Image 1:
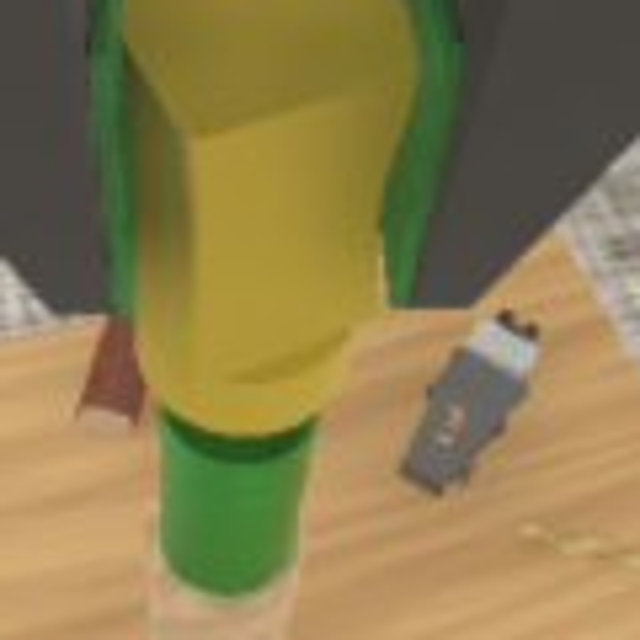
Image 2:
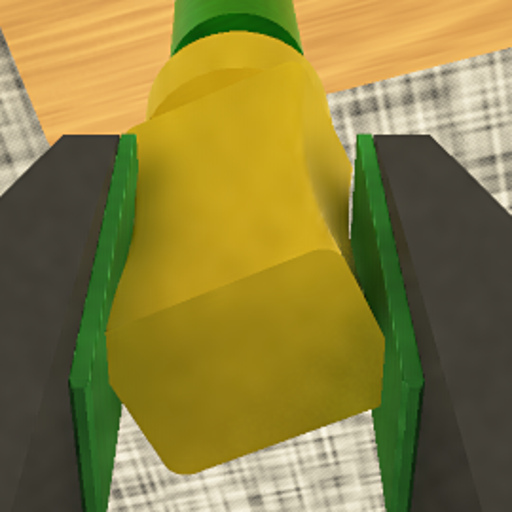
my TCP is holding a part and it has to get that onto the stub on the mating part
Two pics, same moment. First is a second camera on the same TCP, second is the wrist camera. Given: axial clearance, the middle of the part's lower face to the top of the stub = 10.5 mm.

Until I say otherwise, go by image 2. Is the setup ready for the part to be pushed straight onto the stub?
Yes. It's lined up and straight, so slide it straight on.
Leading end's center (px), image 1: (242, 343)
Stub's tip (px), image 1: (240, 392)
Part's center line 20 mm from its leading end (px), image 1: (253, 229)
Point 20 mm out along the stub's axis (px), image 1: (250, 292)
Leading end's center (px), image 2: (237, 113)
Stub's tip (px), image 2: (237, 76)
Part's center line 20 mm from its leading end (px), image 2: (241, 199)
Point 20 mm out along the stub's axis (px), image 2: (242, 149)
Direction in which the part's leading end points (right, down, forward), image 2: [-0.03, -0.40, 0.91]
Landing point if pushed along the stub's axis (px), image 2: (235, 77)
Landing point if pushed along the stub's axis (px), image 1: (238, 392)
